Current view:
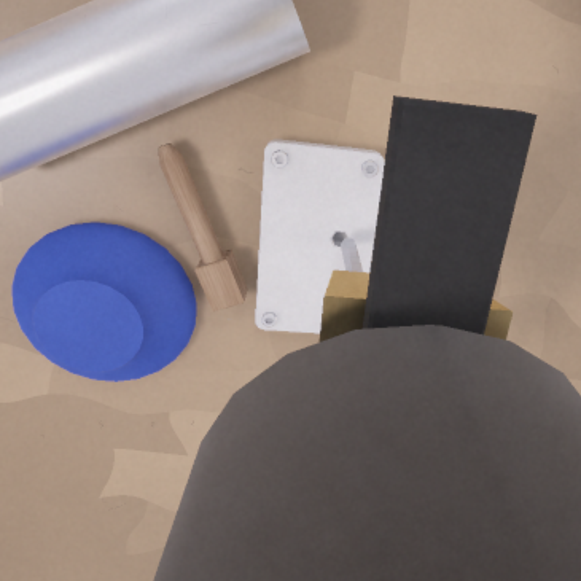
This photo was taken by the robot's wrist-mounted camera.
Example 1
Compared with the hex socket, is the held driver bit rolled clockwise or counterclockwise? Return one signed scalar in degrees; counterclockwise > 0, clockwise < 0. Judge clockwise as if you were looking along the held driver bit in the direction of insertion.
1

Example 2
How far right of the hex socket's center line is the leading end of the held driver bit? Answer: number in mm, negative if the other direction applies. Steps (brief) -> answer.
Leading end at (348,244), hex socket at (340,239)
Gap along the axis ≈ 6.6 mm
Pushed straight in, it lands at (346,238)
Its miss has a component of 6.7 px right
Scale that way ≈ 2.65 px/mm
Offset = 6.7 / 2.65 = 2.5 mm
Final answer: 2.5
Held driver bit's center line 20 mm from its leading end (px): (352,264)
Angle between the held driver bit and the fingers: 3 degrees
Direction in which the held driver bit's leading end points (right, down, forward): [-0.09, -0.38, 0.92]
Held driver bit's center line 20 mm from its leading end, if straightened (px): (352,264)
